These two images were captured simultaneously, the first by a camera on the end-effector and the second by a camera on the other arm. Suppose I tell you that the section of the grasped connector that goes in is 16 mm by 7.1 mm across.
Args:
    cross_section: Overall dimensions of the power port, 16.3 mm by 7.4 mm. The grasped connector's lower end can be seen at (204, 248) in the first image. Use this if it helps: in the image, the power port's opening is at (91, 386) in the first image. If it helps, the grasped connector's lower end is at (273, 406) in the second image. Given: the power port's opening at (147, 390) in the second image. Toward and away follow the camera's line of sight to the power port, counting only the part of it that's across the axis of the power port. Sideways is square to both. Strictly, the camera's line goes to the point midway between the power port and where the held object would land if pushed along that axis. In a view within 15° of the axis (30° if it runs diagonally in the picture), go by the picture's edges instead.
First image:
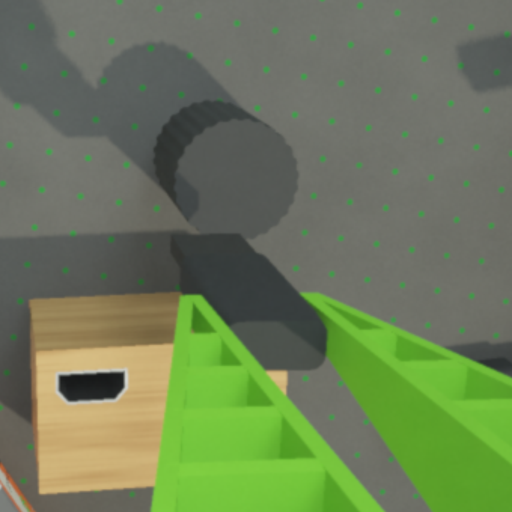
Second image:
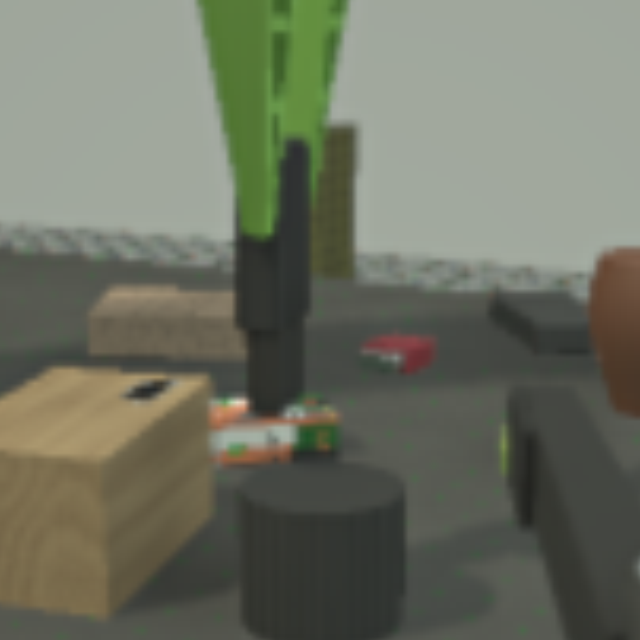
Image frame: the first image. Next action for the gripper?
Move the grasped connector 3.7 cm to the left and 2.4 cm away from the viewer. Then guide it straight in.
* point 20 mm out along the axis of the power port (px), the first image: (102, 431)
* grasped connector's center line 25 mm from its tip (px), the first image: (234, 289)
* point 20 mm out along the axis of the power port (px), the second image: (145, 299)
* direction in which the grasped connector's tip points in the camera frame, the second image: [-0.01, 0.97, 0.25]
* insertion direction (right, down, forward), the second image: [-0.01, 0.97, 0.25]
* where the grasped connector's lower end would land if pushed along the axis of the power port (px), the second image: (273, 437)
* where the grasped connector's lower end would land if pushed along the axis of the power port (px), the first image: (198, 239)
